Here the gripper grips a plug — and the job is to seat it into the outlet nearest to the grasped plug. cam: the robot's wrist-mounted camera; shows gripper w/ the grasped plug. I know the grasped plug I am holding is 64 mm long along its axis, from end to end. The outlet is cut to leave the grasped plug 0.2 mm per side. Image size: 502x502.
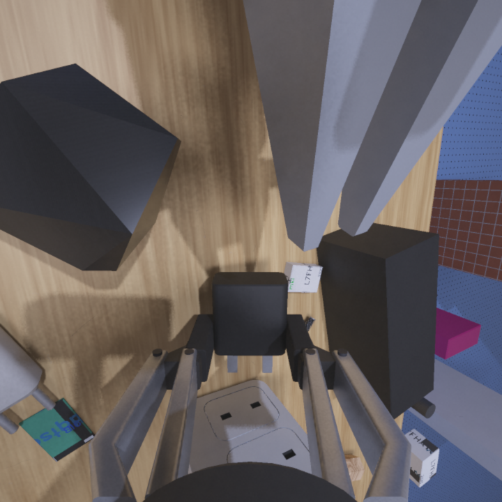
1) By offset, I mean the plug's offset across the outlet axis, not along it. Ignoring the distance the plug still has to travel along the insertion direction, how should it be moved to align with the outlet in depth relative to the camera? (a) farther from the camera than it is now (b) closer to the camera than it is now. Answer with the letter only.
a
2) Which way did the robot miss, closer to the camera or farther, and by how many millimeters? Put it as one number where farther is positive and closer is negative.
-1.9 mm
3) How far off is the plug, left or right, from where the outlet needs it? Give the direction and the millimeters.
5.9 mm right
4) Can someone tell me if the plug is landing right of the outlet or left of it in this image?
It's landing right of it.
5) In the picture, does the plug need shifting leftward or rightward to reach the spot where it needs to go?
It needs shifting leftward.
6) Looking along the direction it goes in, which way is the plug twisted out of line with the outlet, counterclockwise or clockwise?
It's twisted 26.5° clockwise out of line.
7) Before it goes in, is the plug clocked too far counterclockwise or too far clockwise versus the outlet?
clockwise
